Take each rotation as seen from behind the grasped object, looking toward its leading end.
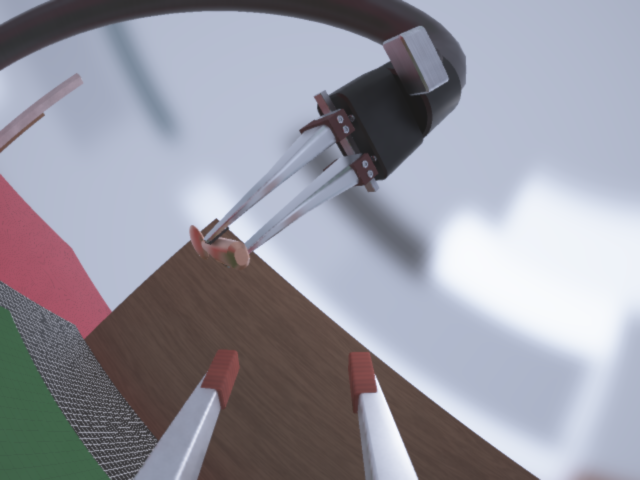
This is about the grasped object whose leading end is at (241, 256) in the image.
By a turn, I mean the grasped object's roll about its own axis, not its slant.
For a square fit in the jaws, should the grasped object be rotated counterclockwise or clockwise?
Clockwise
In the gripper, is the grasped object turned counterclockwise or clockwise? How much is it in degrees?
18 degrees counterclockwise
